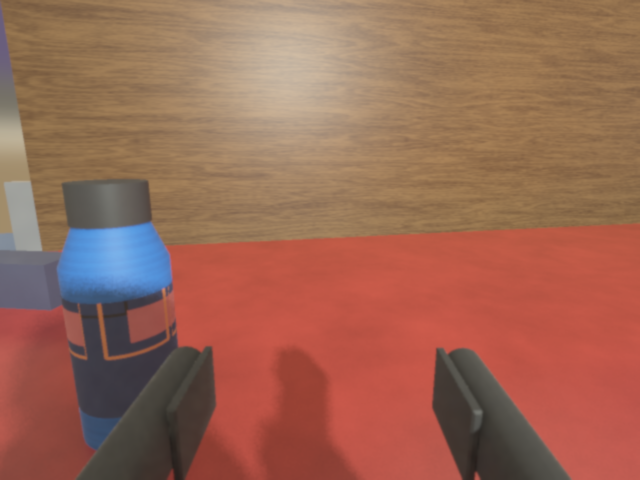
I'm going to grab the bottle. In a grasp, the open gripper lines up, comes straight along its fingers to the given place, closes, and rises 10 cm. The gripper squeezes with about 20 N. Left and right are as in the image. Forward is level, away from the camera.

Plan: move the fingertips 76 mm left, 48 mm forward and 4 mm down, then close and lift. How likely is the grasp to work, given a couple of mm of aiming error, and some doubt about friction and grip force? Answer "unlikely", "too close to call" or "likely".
likely
